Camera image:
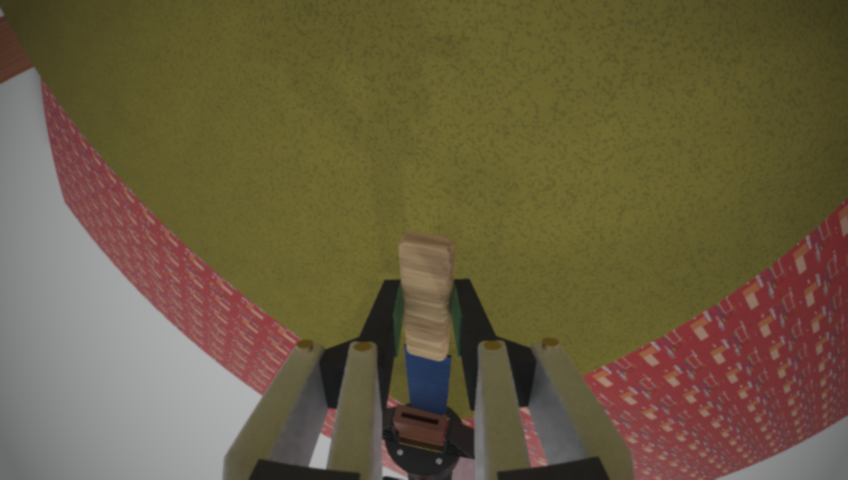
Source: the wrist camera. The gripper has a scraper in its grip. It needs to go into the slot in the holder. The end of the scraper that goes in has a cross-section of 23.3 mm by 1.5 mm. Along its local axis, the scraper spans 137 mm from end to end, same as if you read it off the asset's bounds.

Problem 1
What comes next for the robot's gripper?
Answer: Swing the scraper's rear end 10° down in the image, pivoting on its tip. Roll it 4° counterclockwise, as seen from its rear end. Move the scraper 6.0 mm left and 1.5 mm down in the image. Then slide it straight in.
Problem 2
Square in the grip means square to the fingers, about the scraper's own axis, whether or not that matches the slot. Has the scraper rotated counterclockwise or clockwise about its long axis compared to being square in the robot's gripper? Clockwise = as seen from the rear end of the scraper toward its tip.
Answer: clockwise
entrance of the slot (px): [419, 418]
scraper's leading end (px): [428, 411]
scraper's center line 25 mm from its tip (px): [428, 394]
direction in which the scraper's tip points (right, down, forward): [0.01, 0.79, 0.61]
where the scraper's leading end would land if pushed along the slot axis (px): [428, 416]
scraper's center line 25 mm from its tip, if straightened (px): [426, 401]
